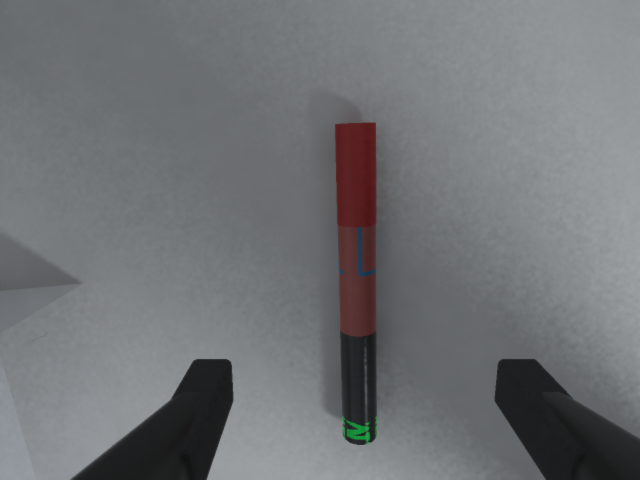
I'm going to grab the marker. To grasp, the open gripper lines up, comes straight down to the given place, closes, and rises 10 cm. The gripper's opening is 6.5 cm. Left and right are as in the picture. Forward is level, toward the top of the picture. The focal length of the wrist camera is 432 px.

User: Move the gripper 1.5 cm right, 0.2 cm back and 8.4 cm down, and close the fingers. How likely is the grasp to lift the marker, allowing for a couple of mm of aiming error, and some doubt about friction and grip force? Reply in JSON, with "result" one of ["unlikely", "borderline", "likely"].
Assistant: {"result": "likely"}
